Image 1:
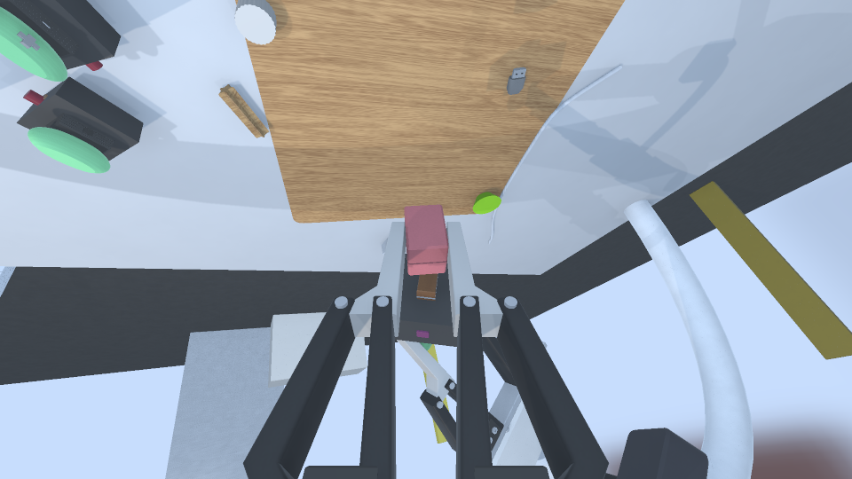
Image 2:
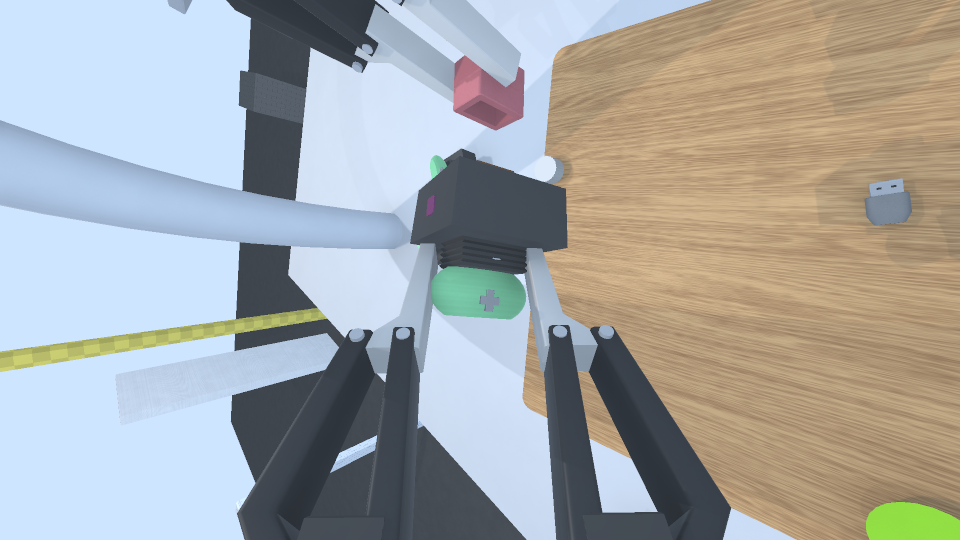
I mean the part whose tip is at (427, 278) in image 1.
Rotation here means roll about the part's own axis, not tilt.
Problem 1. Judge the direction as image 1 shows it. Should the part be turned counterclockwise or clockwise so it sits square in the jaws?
Clockwise
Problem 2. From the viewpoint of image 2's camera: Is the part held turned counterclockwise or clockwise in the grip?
Clockwise
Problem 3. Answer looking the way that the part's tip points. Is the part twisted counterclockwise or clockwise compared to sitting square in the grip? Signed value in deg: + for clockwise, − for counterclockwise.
+29
